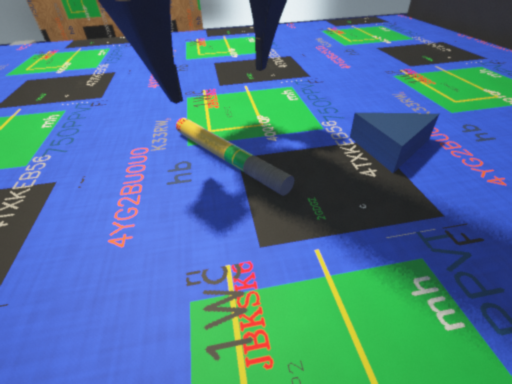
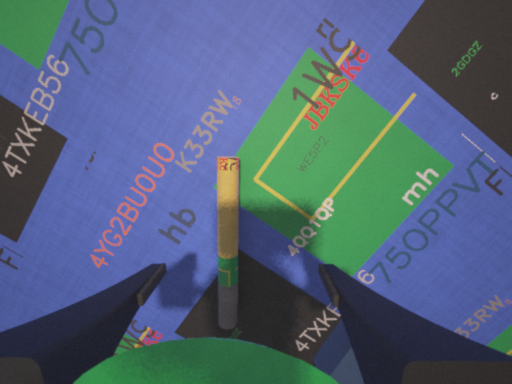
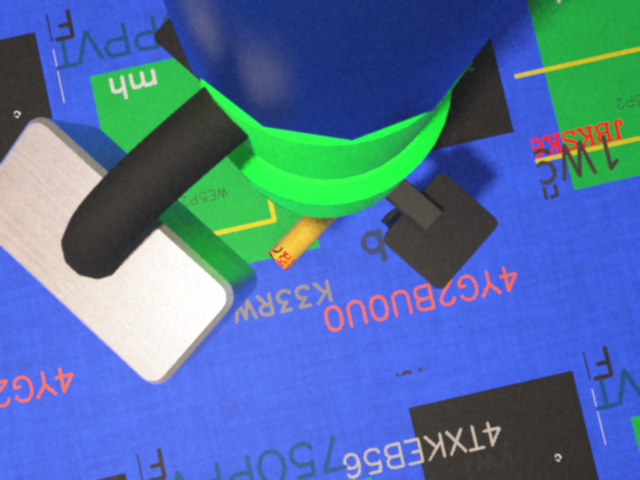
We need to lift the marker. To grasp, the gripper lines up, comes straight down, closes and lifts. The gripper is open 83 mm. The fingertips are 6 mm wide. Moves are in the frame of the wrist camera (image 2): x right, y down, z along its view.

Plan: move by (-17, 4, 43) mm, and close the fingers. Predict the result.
The fingers miss it, and close on air.

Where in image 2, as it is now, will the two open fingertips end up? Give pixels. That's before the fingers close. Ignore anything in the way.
(167, 253) and (279, 253)
